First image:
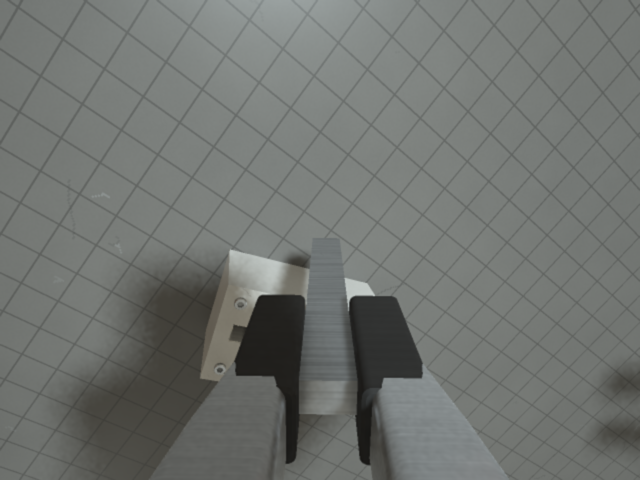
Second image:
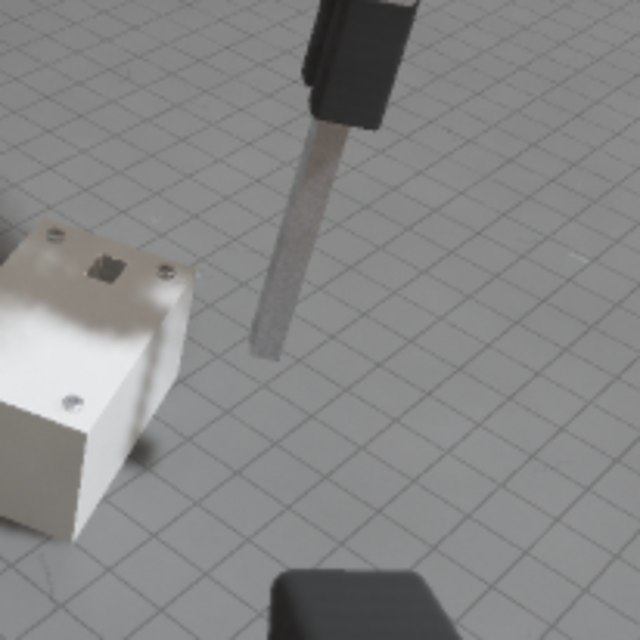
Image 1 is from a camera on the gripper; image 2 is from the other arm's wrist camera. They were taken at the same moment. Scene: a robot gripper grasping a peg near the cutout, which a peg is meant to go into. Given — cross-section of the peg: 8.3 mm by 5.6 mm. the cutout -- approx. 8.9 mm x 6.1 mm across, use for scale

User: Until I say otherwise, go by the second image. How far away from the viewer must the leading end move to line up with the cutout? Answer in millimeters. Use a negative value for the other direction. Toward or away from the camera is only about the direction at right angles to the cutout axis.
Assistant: 24.1

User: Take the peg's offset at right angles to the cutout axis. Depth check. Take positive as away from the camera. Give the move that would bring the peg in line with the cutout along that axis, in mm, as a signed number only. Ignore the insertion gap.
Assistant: +24.1

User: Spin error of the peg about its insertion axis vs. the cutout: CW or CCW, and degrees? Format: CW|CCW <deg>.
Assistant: CCW 18

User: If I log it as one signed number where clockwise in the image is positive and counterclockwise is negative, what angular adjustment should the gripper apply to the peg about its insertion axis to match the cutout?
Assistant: 18°

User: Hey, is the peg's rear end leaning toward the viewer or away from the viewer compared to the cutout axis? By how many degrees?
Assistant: Away, 11 degrees

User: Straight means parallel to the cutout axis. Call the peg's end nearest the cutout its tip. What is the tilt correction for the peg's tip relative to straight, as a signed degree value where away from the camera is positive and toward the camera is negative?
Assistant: +11°

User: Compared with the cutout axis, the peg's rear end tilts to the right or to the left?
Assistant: Right

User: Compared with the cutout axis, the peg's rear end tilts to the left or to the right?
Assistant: Right
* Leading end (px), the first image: [326, 246]
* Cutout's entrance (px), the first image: [244, 335]
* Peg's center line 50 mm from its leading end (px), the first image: [326, 320]
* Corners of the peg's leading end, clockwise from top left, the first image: [312, 237], [339, 238], [339, 255], [312, 255]
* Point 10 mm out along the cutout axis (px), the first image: [244, 352]
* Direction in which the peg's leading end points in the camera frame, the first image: [0.01, -0.28, 0.96]
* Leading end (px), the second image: [263, 348]
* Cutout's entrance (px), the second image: [107, 268]
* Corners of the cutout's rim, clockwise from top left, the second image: [102, 253], [128, 261], [112, 283], [85, 274]
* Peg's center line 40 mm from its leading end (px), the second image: [319, 159]
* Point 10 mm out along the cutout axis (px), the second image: [112, 229]
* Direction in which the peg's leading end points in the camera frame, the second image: [-0.17, 0.84, 0.51]
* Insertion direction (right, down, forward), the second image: [-0.08, 0.74, 0.66]
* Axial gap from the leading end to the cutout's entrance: 5.0 mm
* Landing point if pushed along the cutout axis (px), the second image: [258, 368]
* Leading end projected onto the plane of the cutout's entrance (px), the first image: [323, 241]
